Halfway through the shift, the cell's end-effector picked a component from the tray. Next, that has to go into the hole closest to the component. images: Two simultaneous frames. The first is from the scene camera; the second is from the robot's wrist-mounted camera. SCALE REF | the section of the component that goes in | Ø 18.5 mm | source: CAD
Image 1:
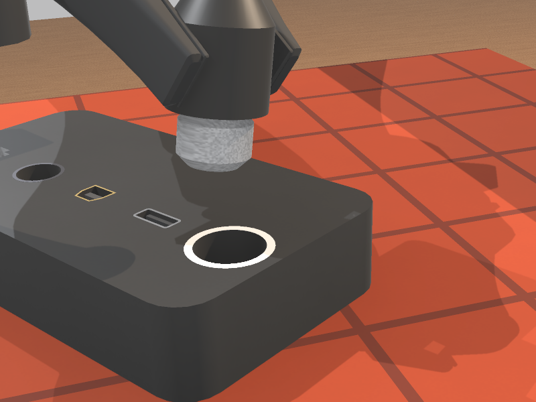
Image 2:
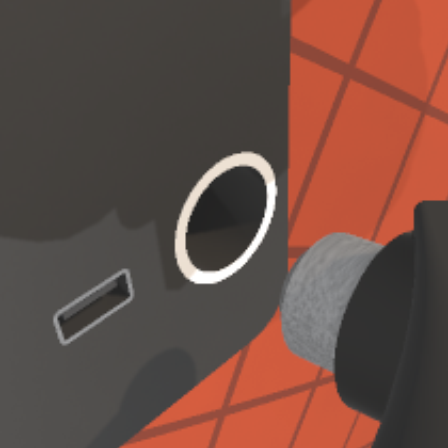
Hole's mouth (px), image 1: (229, 246)
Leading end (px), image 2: (310, 289)

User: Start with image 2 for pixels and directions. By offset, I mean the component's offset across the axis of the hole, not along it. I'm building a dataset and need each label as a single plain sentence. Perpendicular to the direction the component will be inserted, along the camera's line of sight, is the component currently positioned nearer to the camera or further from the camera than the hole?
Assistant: It is positioned nearer to the camera.

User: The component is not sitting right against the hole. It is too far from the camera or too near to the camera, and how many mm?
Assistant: Too near to the camera, by 3.3 mm.

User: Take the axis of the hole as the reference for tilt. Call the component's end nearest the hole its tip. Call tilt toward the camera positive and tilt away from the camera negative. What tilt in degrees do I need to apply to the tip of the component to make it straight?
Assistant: +6°

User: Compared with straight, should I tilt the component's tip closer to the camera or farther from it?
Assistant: Closer to the camera.
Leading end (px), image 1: (213, 164)
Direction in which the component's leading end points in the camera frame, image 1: [-0.08, 0.95, 0.30]
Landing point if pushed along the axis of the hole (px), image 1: (217, 240)
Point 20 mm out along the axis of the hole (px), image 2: (324, 272)

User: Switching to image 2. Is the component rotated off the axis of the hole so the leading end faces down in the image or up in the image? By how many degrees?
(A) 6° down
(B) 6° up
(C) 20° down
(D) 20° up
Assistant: A

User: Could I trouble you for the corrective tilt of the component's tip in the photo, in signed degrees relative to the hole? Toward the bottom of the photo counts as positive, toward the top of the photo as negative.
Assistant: -6°
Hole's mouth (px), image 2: (228, 219)
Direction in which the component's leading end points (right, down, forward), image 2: [-0.83, -0.25, 0.50]
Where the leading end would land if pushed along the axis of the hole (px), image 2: (207, 230)
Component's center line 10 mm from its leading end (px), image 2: (367, 312)
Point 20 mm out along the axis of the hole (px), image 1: (225, 172)
